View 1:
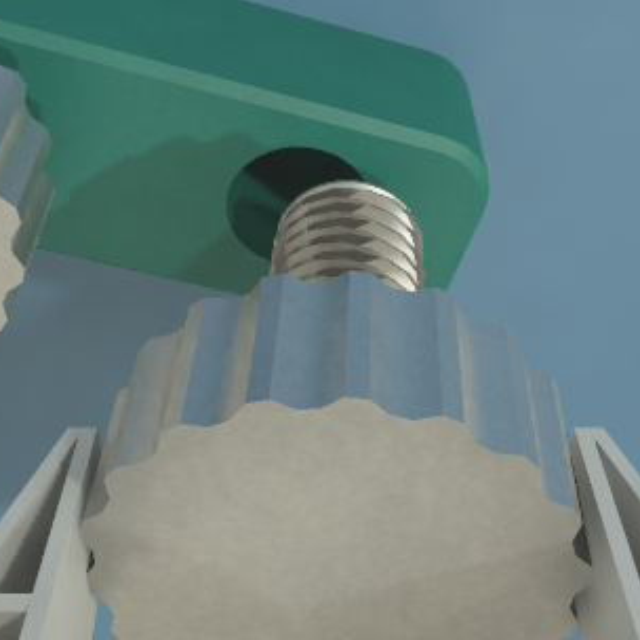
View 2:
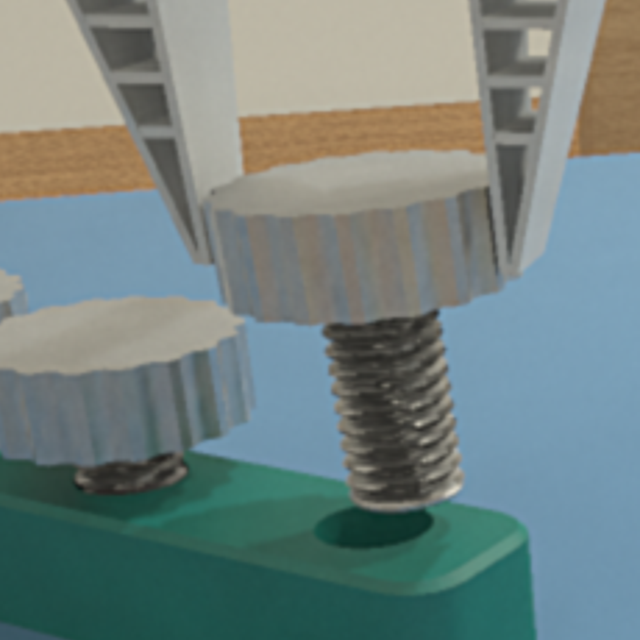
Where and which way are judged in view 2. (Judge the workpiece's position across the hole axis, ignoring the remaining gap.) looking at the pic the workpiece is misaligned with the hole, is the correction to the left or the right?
to the left
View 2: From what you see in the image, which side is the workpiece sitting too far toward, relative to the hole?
The right
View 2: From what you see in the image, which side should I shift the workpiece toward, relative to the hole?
The left
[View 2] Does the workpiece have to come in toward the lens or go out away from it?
out
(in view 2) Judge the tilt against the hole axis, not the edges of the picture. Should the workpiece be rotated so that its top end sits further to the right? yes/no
yes
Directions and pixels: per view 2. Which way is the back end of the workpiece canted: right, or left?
It's canted left.
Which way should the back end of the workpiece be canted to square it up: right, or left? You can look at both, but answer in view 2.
It should be canted right.
